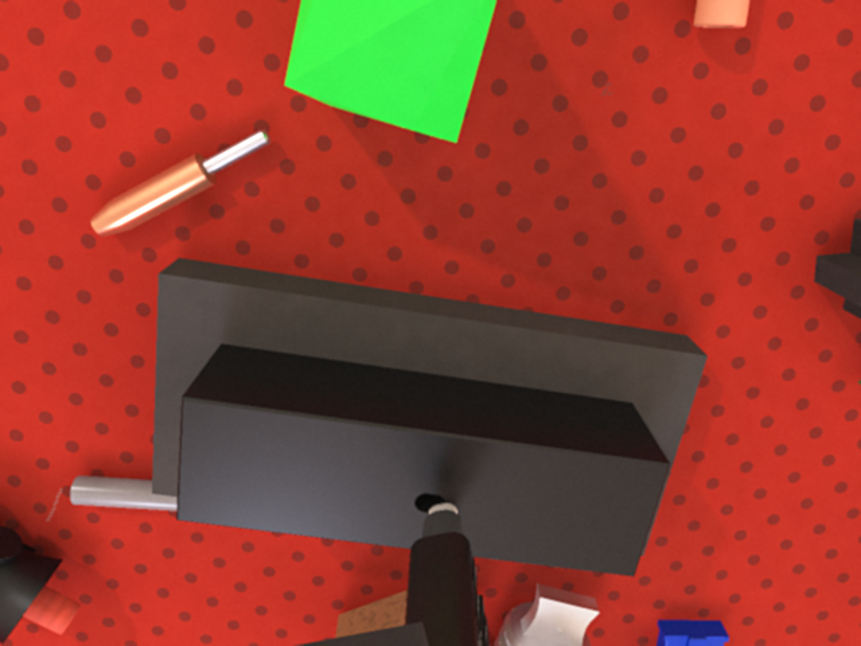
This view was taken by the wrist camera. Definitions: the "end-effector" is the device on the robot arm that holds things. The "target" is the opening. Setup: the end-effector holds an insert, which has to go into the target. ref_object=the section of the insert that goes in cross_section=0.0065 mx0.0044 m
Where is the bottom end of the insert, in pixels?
(443, 512)

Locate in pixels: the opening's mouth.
(430, 503)

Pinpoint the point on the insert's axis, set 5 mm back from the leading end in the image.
(443, 523)

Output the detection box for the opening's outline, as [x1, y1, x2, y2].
[415, 493, 445, 513]

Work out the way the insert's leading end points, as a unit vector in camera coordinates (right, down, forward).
[0.00, -0.25, 0.97]

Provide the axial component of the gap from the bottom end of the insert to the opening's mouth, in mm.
1 mm

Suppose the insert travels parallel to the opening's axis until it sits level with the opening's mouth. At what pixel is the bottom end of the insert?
(442, 509)

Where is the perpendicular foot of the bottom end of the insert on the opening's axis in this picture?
(430, 506)

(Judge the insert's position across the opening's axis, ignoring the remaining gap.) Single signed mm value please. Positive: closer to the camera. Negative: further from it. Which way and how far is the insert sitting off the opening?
-2

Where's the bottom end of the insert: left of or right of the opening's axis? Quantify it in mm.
Right, 3 mm

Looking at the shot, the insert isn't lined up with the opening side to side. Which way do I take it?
Left

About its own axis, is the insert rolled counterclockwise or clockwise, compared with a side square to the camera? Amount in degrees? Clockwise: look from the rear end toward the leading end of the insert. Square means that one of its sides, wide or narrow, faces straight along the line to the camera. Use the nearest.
Counterclockwise, 12°

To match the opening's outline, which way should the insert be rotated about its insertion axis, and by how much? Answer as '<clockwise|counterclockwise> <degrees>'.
clockwise 21

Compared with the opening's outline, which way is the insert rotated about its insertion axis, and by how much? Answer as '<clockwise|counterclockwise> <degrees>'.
counterclockwise 21

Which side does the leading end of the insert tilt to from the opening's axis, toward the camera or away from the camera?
Away
